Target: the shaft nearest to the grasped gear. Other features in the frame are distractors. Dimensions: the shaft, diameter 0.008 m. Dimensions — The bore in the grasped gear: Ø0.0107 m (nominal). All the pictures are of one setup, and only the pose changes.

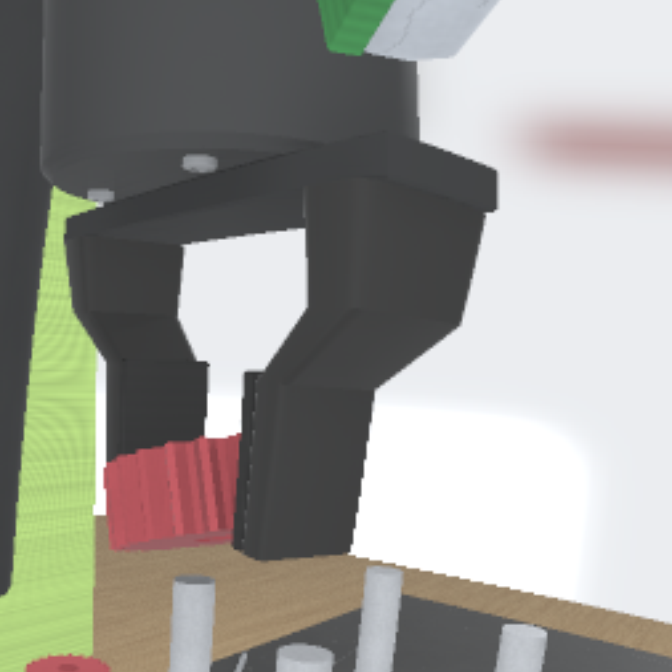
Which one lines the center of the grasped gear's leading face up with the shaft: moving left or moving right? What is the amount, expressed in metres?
left, 0.0049 m
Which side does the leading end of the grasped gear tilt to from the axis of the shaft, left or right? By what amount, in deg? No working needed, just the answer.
right, 9°
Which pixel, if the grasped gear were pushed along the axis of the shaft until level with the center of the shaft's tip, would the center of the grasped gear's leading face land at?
(220, 591)

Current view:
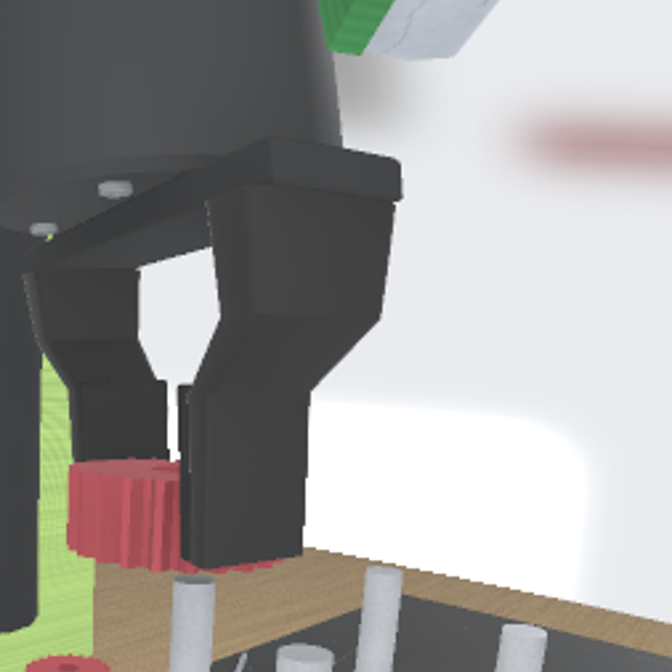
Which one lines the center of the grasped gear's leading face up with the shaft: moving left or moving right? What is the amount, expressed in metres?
right, 0.0037 m
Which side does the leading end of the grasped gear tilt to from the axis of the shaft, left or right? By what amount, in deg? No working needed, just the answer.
left, 1°
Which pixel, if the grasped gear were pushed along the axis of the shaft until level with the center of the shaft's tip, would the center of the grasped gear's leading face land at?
(174, 583)

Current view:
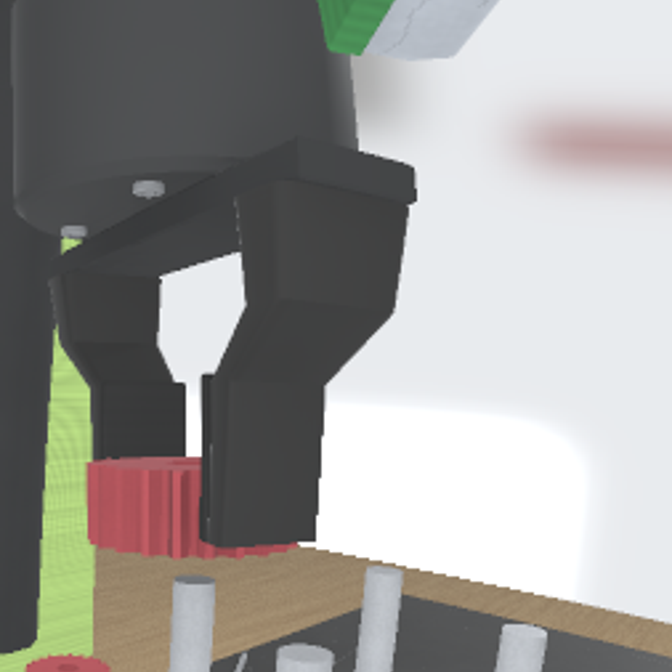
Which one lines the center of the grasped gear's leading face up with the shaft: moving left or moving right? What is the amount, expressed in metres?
right, 0.0007 m
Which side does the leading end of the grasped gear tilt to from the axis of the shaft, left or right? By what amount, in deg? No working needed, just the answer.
right, 1°
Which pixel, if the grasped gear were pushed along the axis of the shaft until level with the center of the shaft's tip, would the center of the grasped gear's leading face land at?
(191, 576)

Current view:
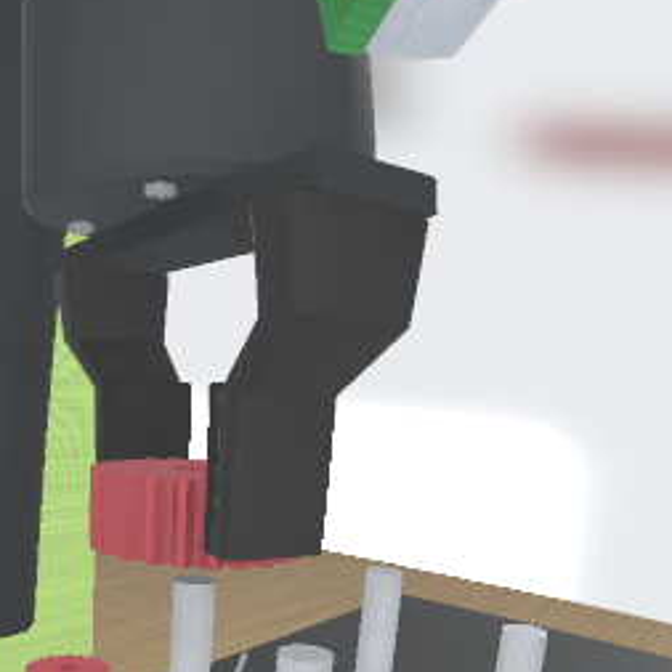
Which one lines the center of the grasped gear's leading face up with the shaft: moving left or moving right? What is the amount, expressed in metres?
0.0000 m
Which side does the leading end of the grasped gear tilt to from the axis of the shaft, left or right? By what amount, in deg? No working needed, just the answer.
0°
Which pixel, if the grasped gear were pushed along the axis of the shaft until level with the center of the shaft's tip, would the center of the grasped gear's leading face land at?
(194, 579)

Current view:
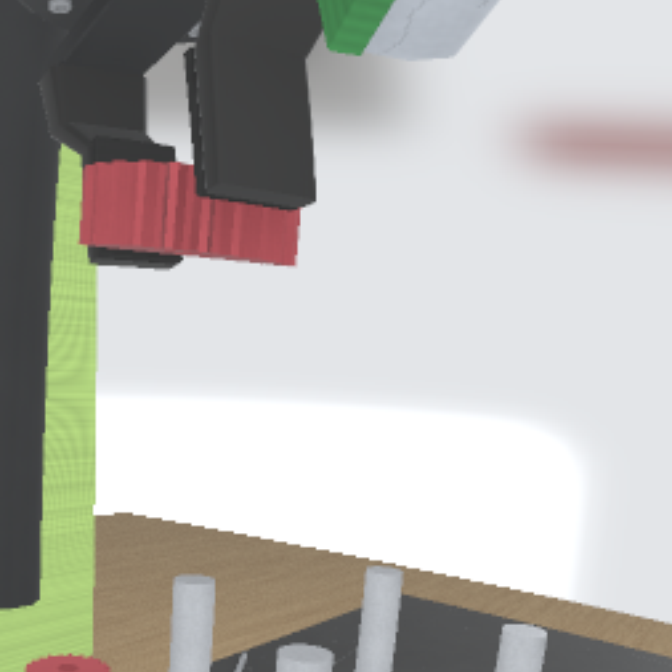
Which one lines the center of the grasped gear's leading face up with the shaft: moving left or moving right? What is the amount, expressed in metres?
right, 0.0027 m
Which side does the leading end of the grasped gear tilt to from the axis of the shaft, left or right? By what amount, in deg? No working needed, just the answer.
left, 5°
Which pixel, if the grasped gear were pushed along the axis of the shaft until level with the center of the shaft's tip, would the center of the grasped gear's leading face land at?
(180, 575)

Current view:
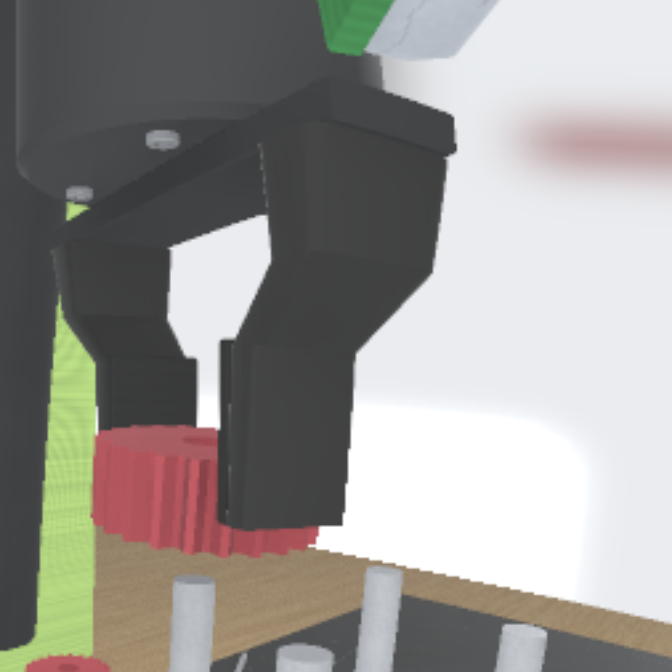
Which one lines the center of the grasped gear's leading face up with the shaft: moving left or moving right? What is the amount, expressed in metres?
left, 0.0014 m
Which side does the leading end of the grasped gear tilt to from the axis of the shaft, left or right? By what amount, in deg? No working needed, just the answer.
left, 2°
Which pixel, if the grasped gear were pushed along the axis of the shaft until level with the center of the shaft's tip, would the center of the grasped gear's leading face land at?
(201, 591)

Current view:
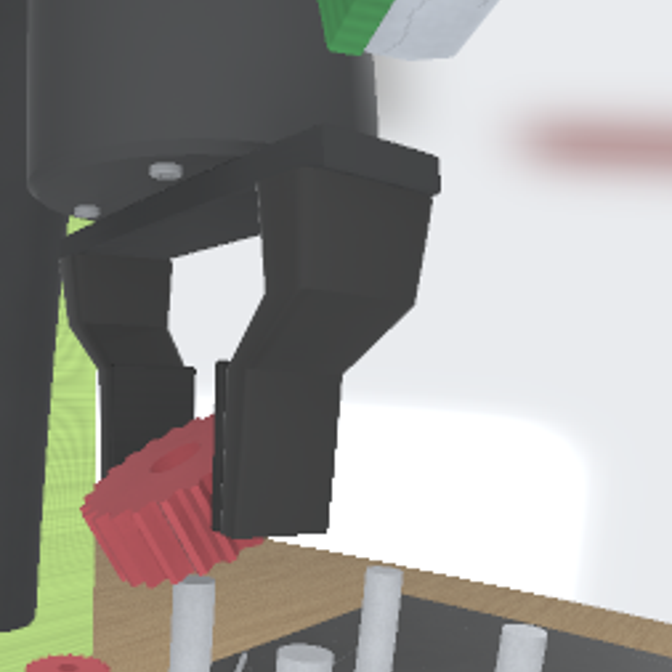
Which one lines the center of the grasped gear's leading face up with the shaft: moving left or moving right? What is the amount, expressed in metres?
left, 0.0026 m
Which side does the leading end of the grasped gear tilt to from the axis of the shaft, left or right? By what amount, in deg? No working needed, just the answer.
right, 29°
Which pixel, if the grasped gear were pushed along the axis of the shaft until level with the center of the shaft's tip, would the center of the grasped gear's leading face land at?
(208, 578)
